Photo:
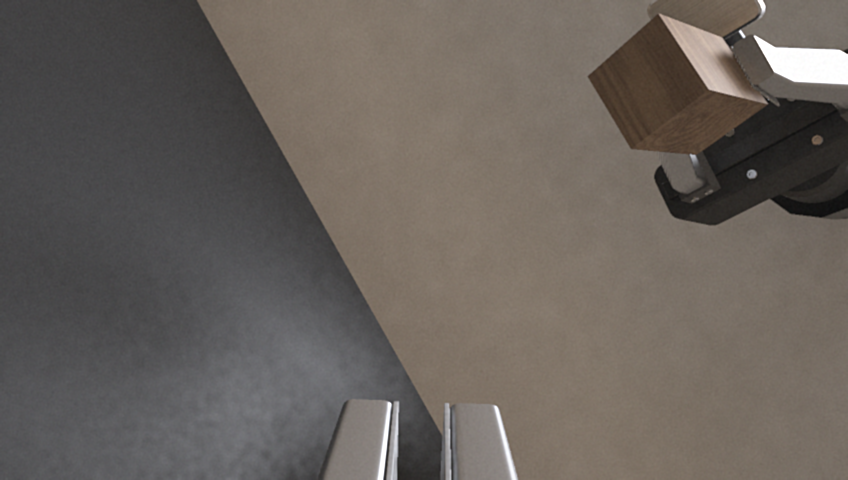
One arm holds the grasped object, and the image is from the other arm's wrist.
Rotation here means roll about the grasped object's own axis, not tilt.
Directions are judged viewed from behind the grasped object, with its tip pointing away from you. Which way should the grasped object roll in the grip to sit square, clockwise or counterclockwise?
Counterclockwise
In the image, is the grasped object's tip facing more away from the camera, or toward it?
Toward
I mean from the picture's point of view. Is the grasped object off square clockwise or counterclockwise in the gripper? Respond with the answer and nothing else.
Counterclockwise
